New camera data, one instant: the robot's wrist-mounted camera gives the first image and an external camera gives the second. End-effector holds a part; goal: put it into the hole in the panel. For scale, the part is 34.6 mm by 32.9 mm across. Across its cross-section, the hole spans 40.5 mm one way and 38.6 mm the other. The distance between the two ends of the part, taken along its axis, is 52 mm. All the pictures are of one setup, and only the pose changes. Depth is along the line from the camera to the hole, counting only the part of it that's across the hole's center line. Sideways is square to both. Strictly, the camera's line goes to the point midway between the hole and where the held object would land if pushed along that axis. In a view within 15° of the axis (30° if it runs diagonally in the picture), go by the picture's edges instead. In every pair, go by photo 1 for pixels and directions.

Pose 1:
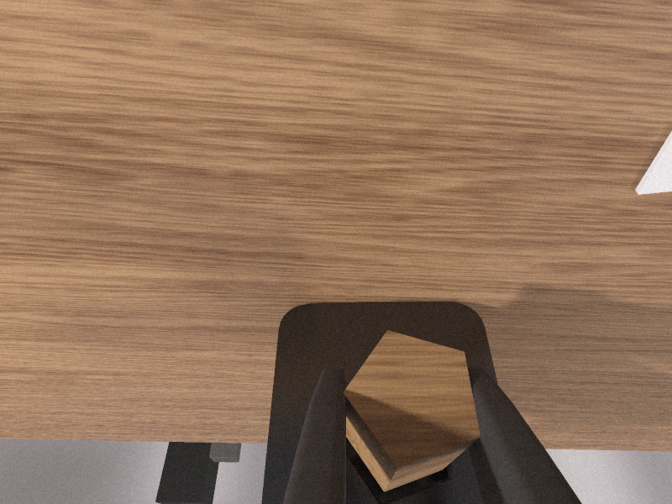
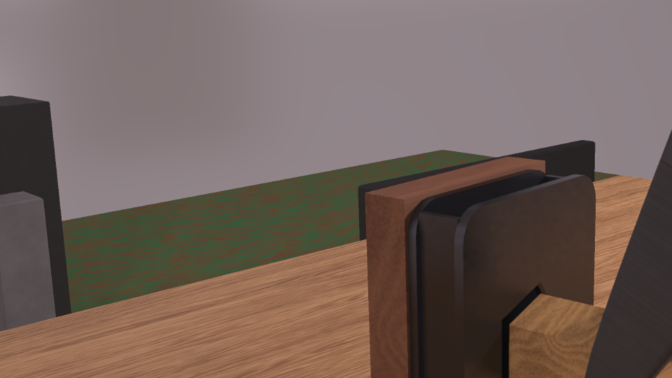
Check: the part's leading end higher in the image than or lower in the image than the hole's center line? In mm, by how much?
0.0 mm
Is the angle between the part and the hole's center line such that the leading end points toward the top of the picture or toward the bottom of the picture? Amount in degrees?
0°
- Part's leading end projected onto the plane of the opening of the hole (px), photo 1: (396, 436)

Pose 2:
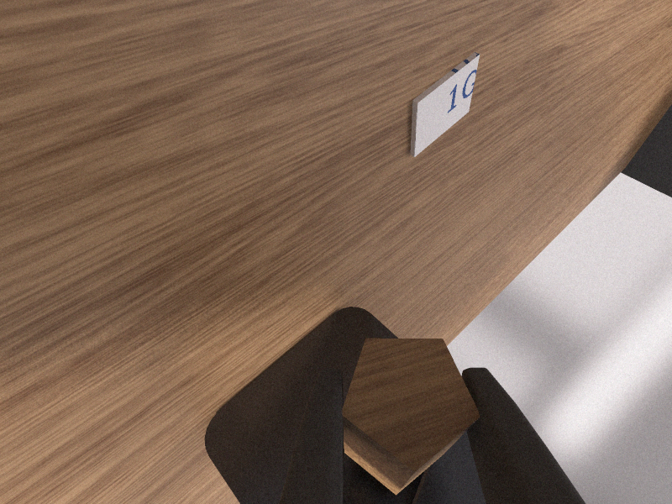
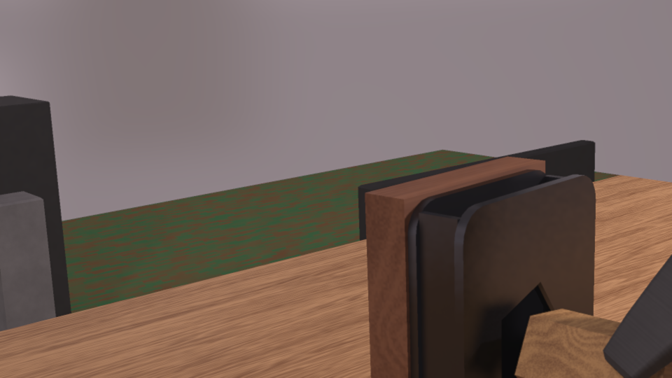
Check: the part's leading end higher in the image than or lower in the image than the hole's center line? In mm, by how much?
4.5 mm higher
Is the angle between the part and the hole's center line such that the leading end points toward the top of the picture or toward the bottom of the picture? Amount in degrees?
0°
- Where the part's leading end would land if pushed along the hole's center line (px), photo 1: (390, 442)

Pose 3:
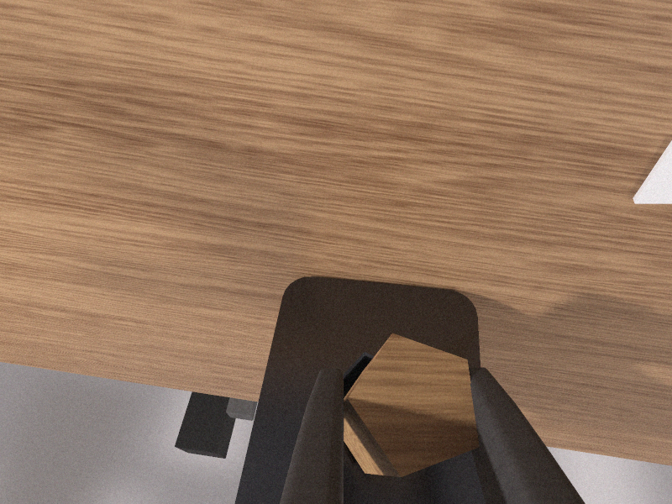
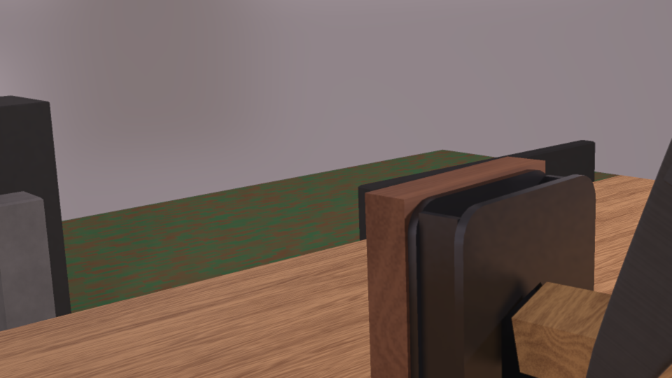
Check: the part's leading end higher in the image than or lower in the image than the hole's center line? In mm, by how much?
5.9 mm lower
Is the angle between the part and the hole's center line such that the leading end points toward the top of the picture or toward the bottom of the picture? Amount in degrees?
5° up
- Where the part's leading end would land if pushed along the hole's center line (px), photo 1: (378, 423)

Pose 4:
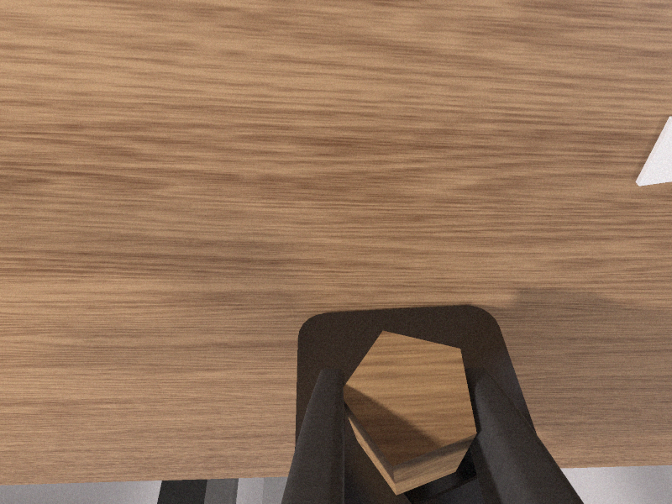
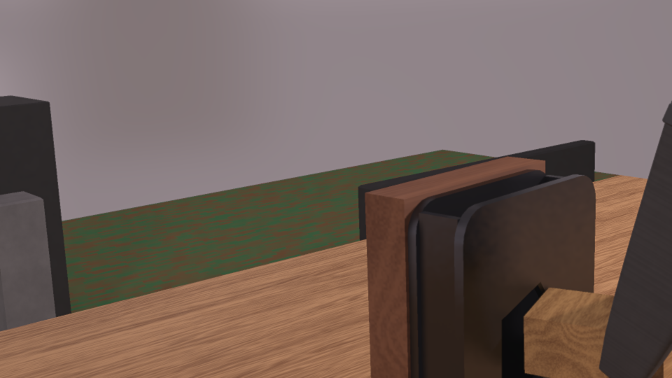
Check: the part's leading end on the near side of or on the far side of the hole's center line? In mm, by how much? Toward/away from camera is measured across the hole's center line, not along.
3.8 mm to the near side
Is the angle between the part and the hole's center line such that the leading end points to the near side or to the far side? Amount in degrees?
5° to the far side
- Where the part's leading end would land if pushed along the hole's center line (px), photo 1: (407, 440)

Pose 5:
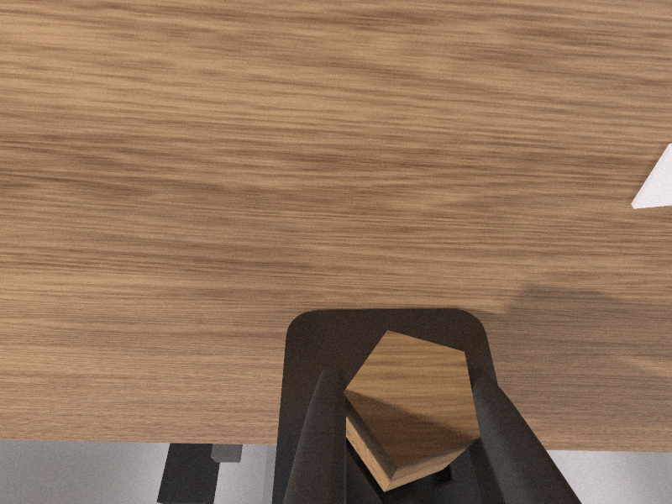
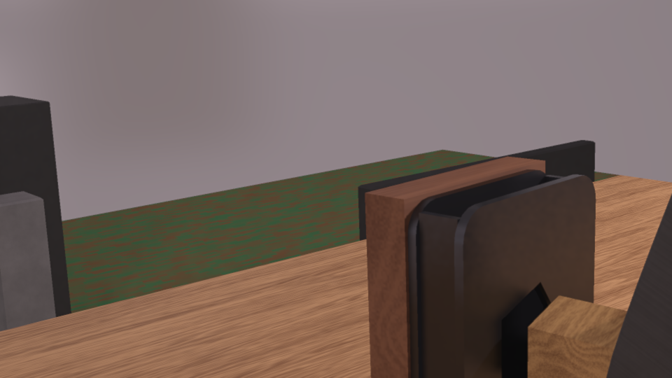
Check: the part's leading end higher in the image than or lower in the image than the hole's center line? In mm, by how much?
0.0 mm
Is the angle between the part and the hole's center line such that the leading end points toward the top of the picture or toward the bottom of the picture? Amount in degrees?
0°
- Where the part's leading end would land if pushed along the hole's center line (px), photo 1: (395, 440)

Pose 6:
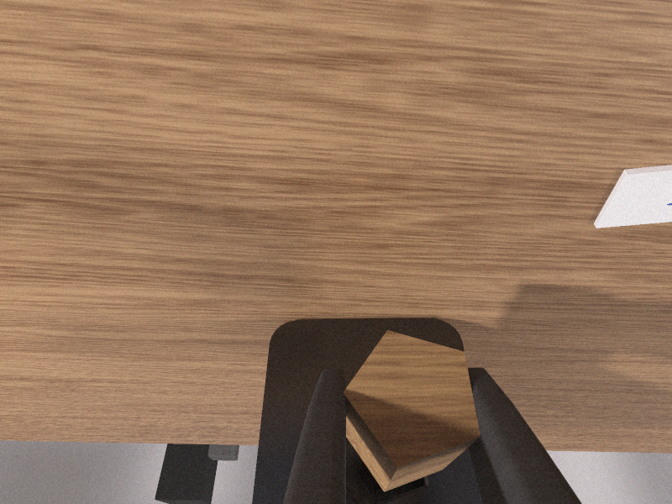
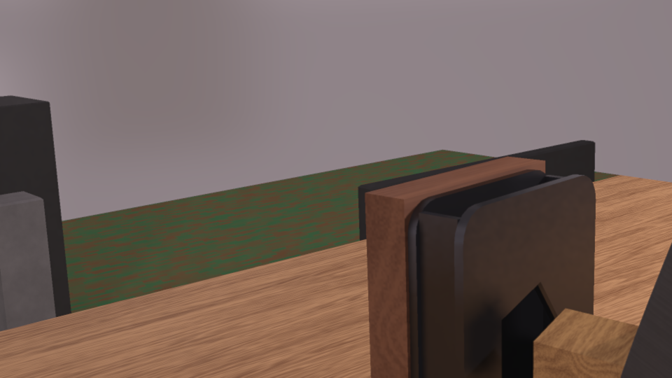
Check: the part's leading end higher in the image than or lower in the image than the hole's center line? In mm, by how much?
0.9 mm higher
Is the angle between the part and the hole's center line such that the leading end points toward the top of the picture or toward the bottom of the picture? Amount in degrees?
0°
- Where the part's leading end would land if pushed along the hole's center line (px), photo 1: (393, 444)
